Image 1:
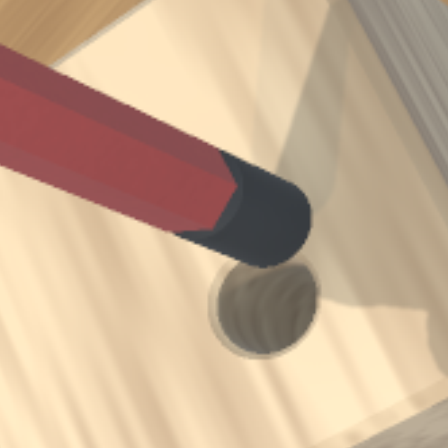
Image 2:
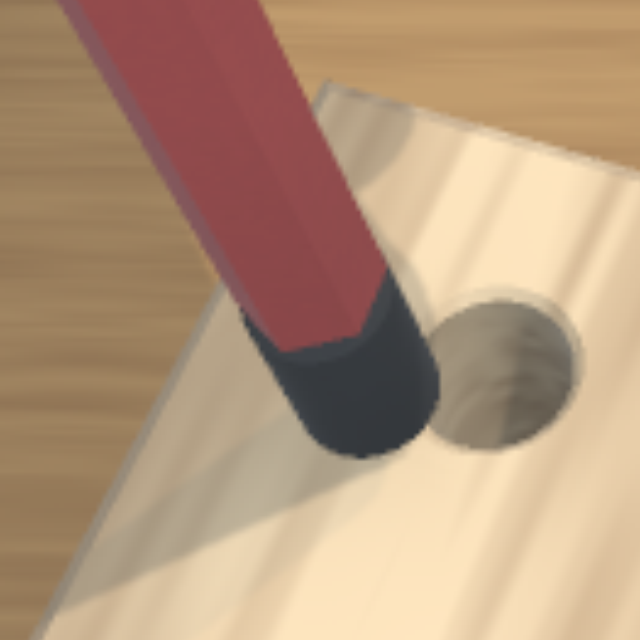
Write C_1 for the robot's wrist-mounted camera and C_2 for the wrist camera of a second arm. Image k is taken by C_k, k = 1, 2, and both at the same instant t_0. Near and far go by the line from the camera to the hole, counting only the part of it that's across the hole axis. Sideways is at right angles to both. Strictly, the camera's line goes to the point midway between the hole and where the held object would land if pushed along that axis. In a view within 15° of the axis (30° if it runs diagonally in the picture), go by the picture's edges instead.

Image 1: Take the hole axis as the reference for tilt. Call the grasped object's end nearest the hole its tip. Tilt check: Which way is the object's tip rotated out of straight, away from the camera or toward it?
The tip is rotated 2° toward the camera.

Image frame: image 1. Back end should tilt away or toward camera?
toward

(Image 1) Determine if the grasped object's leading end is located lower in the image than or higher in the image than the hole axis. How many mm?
Higher, 6.0 mm

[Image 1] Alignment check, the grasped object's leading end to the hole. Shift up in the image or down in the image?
Down
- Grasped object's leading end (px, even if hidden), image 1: (273, 225)
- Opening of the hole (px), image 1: (263, 301)
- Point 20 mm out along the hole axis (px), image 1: (148, 261)
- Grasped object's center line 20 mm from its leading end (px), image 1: (152, 172)
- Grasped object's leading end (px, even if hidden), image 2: (373, 399)
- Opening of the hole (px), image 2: (490, 369)
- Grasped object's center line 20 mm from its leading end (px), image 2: (280, 226)
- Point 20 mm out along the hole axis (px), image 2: (413, 183)
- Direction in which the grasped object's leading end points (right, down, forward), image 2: [0.03, 0.47, 0.88]
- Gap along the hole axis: 2.4 mm
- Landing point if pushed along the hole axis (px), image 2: (382, 418)
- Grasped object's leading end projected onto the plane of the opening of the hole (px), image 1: (286, 230)

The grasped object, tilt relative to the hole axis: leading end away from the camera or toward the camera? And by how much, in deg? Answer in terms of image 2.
Away, 2°

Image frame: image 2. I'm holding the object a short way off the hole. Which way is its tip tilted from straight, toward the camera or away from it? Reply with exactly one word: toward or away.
away
